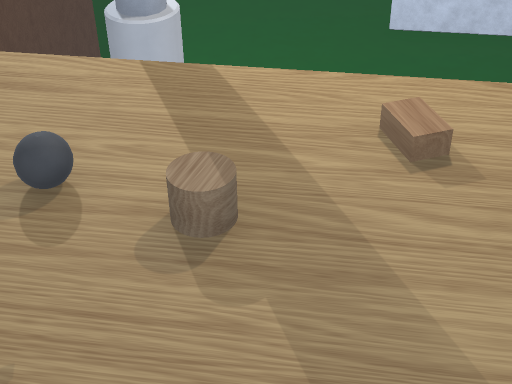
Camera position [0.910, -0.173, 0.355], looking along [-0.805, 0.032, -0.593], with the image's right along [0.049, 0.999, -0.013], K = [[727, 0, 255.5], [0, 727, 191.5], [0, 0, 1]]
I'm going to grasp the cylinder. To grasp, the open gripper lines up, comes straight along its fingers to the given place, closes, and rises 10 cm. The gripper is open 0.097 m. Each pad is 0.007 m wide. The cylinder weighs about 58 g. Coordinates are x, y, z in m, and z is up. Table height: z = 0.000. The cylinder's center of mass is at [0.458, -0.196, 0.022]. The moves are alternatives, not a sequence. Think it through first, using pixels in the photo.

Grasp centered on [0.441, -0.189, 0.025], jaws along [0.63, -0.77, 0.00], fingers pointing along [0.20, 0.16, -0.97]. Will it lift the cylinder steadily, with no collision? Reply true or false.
Open fingertips: [161, 203] and [257, 155]
Their height above the table: 0.025 m
Way in: clear.
The fingers overlap it by 0.021 m from their tips.
Width at the pads: 0.050 m
Once gripped, the pads press on it about 15° from head-on.
Weight: about 58 g
Center of mass: [202, 193]
The pads can hold that.
Answer: true

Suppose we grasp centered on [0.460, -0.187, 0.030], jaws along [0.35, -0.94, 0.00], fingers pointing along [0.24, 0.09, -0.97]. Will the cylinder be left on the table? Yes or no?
Open fingertips: [152, 201] and [271, 170]
Their height above the table: 0.030 m
Way in: clear.
The fingers overlap it by 0.015 m from their tips.
Width at the pads: 0.052 m
Once gripped, the pads press on it head-on.
Weight: about 58 g
Center of mass: [202, 193]
The pads can hold that.
Answer: No

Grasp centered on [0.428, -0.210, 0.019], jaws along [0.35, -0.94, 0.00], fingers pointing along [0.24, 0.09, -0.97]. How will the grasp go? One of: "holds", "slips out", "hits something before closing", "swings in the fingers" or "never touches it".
Open fingertips: [126, 190] and [240, 161]
Their height above the table: 0.019 m
Way in: clear.
Between the pads: nothing. They close 0.003 m to the side of it.
Answer: never touches it

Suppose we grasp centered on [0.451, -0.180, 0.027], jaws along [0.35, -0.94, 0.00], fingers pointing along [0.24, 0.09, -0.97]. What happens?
Open fingertips: [163, 198] and [279, 168]
Their height above the table: 0.027 m
Way in: clear.
The fingers overlap it by 0.018 m from their tips.
Width at the pads: 0.052 m
Once gripped, the pads press on it head-on.
Weight: about 58 g
Center of mass: [202, 193]
The pads can hold that.
Answer: It's held firmly, and lifts cleanly.
